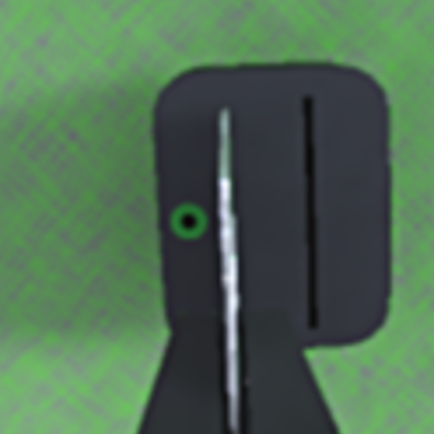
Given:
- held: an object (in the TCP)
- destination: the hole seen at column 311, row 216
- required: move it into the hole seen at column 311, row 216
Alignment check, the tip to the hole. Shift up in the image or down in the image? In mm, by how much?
Up, 2 mm
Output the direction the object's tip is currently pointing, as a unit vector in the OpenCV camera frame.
[-0.02, -0.18, 0.98]
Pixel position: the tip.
(230, 228)
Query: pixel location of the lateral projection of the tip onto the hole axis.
(311, 217)
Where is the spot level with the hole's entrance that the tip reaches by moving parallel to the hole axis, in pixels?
(230, 226)
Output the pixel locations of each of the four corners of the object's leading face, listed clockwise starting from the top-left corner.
(223, 116), (227, 116), (237, 332), (233, 332)
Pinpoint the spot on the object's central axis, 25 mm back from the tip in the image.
(231, 258)
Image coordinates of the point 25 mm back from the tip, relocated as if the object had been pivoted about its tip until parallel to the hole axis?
(231, 257)
